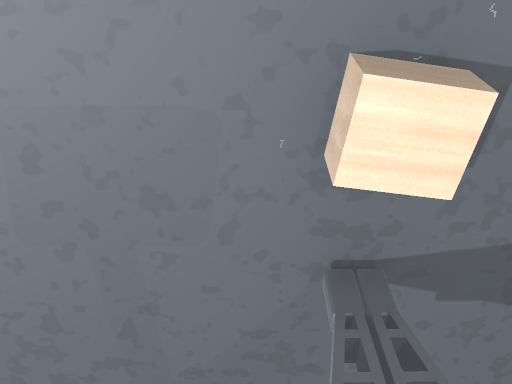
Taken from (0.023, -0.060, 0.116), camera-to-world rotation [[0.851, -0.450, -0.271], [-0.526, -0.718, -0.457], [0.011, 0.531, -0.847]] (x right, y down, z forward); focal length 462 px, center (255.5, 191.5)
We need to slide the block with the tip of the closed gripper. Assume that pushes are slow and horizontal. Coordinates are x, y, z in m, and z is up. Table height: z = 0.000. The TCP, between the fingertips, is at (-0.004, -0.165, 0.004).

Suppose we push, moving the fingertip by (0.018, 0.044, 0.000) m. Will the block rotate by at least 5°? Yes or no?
Yes

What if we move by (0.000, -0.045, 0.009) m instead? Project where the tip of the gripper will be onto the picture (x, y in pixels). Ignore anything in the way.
(412, 375)

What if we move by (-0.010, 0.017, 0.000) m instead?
(300, 255)
